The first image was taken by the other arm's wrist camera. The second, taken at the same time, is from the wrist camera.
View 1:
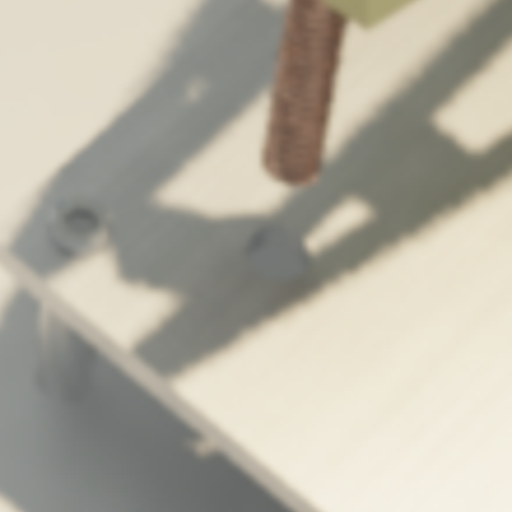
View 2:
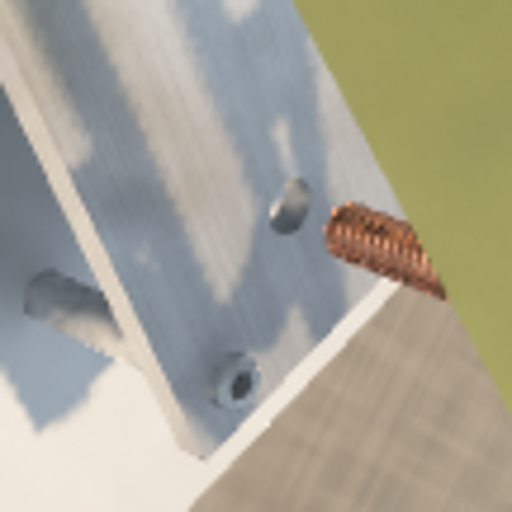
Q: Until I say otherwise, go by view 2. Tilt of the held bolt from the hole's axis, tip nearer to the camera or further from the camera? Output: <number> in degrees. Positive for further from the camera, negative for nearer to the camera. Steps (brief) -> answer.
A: Tip at (344, 229)
10 mm back along its center line: (429, 262)
If it were straight, that would be at (438, 267)
The difference has a component of 9.5 px nearer to the camera
At about 6.94 px/mm, that's 9.5 / 6.94 = 1.4 mm
Its tail end leans asin(1.4 / 10) = 8° that way, so its tip points further from the camera
Answer: 8
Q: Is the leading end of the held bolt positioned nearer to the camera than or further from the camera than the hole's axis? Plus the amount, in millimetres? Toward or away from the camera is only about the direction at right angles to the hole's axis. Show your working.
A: View 2: tip at (344, 229), hole at (290, 206)
View 1: tip at (290, 165), hole at (277, 253)
Let g be the gap along the axis, d the offset away from view 2's camera, and s the offset downward in view 2
s ≈ 0.1 mm
In view 2 it looks 4.8 mm out along the axis: 0.79 g + 0.61 d = 4.8
In view 1 it looks 7.0 mm out along the axis: 0.55 g - 0.84 d - 0.05 s = 7.0
Solving: g = 8.3 mm, d = -2.9 mm
Answer: nearer, 2.9 mm
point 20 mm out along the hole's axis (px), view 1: (303, 112)
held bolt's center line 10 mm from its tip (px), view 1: (305, 80)
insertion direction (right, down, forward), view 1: [0.01, 0.65, 0.76]
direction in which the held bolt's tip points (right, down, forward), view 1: [-0.02, 0.75, 0.66]
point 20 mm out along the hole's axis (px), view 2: (473, 280)
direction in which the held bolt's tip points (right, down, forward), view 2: [-0.76, -0.33, 0.56]
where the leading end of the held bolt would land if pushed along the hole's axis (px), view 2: (269, 199)
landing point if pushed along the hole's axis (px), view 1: (280, 222)
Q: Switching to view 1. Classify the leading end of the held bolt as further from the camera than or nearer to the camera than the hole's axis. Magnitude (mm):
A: further, 2.9 mm
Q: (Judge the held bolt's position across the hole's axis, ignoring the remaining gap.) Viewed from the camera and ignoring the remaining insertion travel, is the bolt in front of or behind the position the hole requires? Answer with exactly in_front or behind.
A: behind
